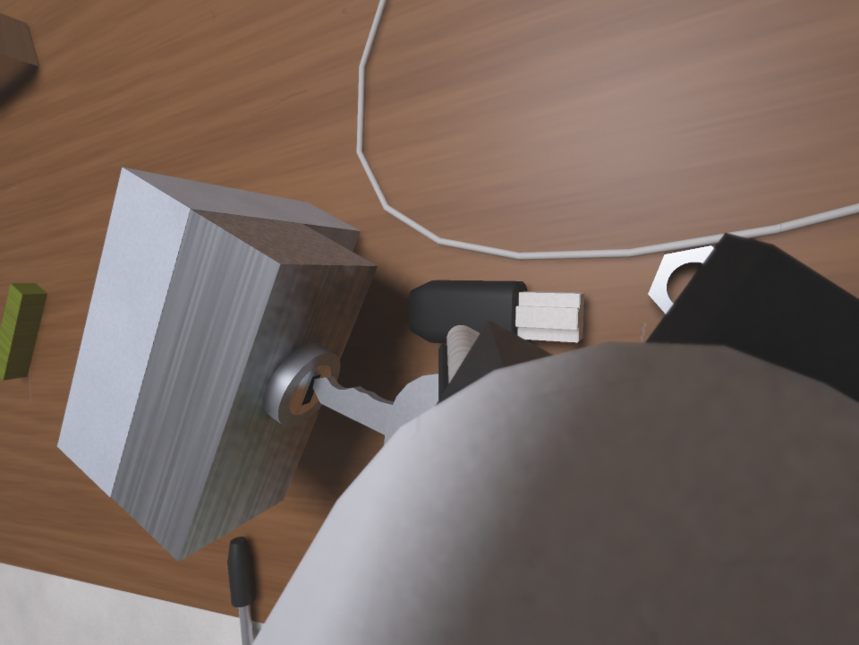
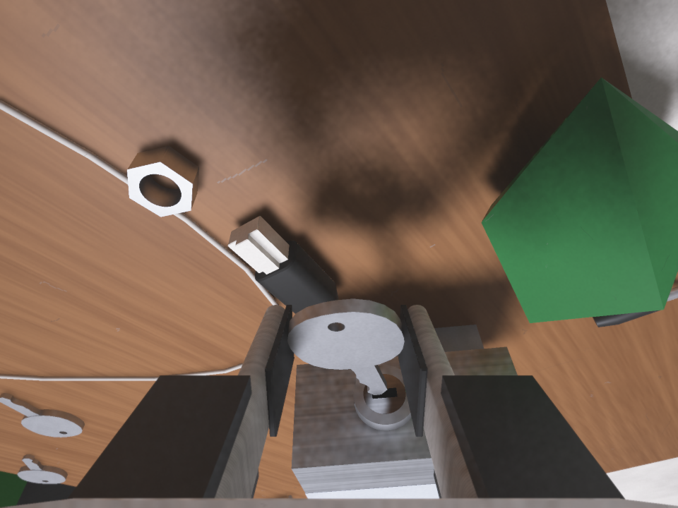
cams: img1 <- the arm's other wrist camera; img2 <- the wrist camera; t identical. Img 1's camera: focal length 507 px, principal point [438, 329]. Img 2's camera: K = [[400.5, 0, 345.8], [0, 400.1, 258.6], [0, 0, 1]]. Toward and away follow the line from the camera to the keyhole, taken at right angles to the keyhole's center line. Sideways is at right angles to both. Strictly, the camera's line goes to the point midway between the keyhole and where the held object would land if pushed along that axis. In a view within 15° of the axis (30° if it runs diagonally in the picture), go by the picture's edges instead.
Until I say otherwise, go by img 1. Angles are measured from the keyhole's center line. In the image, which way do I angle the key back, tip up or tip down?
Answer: Tip up
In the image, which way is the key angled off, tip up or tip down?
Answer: Tip down
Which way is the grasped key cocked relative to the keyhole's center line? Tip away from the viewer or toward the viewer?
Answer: Away
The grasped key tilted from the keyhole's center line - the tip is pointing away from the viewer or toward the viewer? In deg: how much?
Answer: 9.1 degrees away
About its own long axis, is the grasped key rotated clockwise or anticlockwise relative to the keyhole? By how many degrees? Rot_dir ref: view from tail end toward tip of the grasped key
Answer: 2.3 degrees clockwise
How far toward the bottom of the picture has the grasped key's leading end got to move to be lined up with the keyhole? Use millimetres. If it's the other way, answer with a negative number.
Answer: +2.1
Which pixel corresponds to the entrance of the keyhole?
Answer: [310, 389]
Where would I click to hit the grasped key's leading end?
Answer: [317, 382]
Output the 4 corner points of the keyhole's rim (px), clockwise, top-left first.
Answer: [312, 376], [320, 374], [309, 402], [301, 405]
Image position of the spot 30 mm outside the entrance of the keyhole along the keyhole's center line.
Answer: [417, 464]
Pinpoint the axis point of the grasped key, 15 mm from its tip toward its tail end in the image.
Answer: [369, 407]
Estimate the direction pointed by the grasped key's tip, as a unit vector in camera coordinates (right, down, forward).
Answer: [-0.85, -0.31, 0.43]
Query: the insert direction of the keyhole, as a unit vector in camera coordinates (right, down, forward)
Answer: [-0.82, -0.48, 0.32]
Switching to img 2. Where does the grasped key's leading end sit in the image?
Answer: [377, 390]
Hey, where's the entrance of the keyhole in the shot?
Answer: [384, 393]
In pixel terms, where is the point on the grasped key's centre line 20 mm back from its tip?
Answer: [361, 363]
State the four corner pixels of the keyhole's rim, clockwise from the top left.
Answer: [371, 389], [396, 387], [397, 396], [372, 398]
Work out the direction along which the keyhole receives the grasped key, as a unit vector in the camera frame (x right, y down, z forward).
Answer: [0.09, 0.70, 0.71]
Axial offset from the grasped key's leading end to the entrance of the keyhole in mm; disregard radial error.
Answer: 0.4 mm
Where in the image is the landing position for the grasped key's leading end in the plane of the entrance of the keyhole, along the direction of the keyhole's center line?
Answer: [377, 391]
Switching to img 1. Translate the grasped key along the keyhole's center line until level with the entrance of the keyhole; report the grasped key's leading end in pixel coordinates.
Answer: [315, 381]
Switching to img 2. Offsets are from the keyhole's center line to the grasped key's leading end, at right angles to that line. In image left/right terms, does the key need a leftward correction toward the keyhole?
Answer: No
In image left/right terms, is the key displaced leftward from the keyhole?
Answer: Yes
